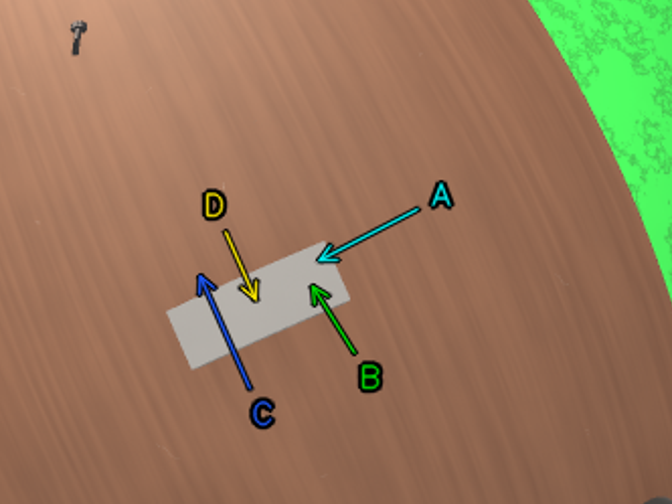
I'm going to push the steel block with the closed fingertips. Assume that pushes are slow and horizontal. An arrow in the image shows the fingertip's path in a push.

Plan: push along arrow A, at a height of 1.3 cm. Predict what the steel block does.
It slides along with almost no turn.
